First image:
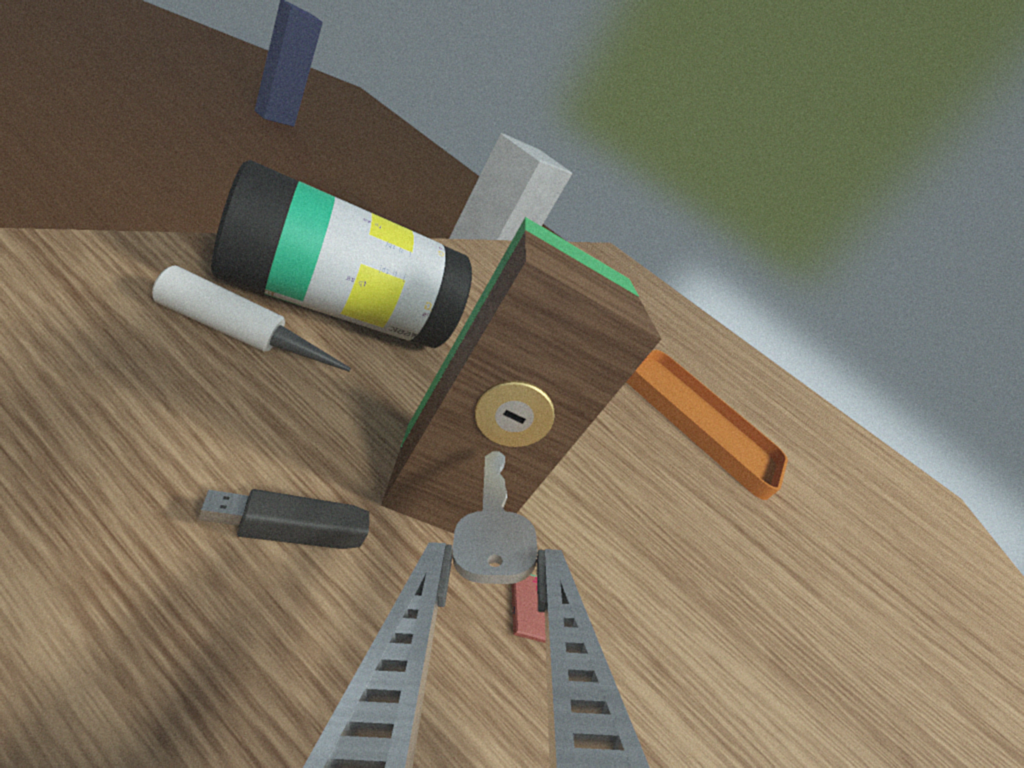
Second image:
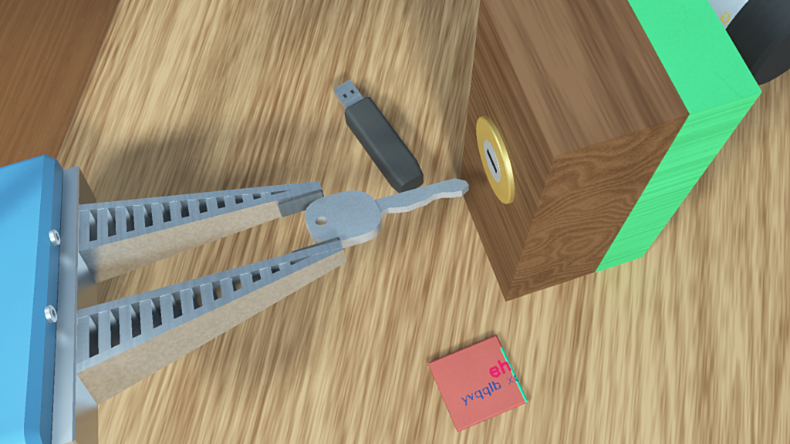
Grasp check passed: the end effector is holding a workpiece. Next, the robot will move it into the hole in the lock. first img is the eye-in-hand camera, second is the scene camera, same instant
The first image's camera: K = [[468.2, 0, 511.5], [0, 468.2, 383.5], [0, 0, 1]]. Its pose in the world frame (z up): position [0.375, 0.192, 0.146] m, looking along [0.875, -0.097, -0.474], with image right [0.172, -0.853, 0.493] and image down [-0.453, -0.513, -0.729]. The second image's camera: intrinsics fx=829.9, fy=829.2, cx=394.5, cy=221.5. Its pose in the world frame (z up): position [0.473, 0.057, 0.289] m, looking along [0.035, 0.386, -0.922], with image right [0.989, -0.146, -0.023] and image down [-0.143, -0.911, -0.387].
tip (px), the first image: (496, 454)
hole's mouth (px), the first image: (514, 416)
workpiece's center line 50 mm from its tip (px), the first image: (494, 569)
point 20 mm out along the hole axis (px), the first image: (513, 454)
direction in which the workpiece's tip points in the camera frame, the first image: [-0.02, -0.46, 0.89]
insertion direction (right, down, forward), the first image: [0.02, -0.53, 0.84]
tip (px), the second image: (467, 185)
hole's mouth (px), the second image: (492, 161)
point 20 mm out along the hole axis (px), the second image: (431, 180)
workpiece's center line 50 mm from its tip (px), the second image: (317, 225)
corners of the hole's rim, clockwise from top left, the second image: (487, 147), (497, 170), (496, 174), (486, 151)
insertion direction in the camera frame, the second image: [0.95, -0.30, 0.10]
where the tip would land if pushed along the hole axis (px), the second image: (488, 178)
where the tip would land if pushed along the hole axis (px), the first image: (497, 440)
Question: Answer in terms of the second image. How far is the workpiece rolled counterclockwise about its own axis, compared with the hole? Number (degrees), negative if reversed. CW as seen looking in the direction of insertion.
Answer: +26
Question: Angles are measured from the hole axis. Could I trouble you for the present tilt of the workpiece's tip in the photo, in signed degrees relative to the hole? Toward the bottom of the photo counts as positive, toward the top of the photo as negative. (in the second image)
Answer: +2°
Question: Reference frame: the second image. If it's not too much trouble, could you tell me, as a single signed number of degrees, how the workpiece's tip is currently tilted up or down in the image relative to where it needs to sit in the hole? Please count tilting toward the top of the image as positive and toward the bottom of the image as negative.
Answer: -2°
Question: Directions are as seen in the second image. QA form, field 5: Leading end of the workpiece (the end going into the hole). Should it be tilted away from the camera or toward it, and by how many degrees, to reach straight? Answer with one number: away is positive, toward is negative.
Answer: -5°
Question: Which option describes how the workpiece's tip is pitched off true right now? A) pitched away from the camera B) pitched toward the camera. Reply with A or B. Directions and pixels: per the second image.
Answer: A
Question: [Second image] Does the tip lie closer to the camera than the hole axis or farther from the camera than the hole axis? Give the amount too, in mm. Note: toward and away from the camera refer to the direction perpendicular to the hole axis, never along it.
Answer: farther, 12 mm
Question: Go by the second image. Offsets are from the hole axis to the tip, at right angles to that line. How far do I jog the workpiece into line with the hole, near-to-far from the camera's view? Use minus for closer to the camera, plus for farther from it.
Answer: -12 mm
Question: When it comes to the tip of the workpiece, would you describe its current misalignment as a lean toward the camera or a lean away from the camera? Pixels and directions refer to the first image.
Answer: Away
